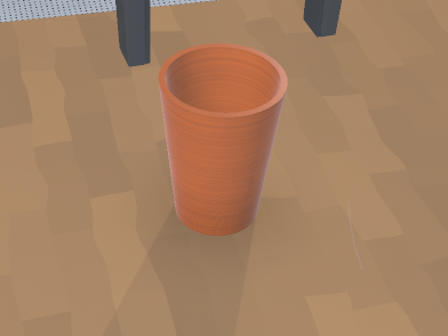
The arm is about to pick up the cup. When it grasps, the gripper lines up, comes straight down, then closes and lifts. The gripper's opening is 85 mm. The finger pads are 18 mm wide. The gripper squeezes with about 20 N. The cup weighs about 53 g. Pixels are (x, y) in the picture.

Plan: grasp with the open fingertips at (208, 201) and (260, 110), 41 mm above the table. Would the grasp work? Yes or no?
Yes
